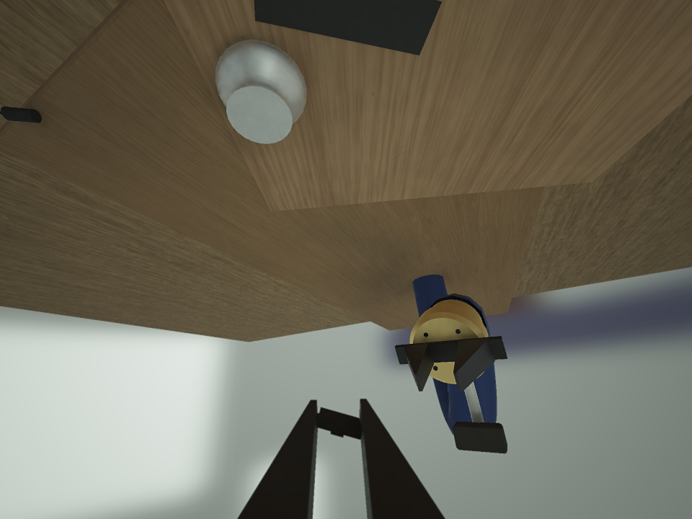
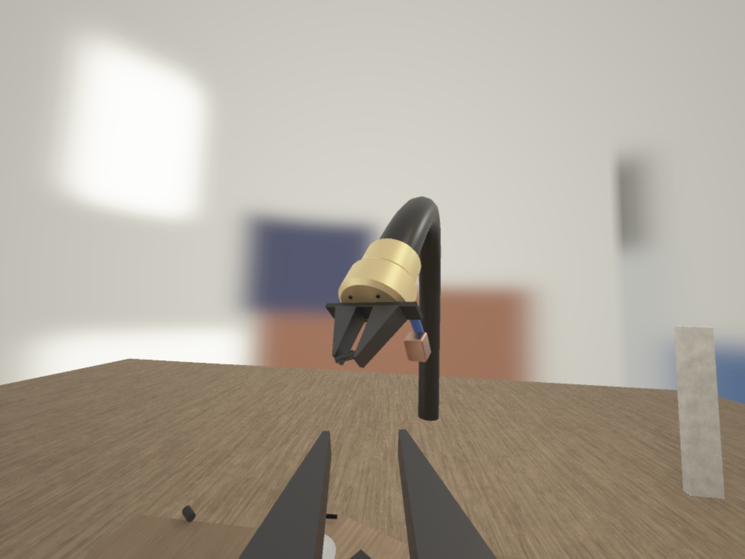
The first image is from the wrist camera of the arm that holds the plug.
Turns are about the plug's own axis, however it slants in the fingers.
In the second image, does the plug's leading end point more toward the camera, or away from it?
Toward

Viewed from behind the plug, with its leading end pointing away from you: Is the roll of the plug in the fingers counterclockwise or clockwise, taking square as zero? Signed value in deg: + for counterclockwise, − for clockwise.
-15
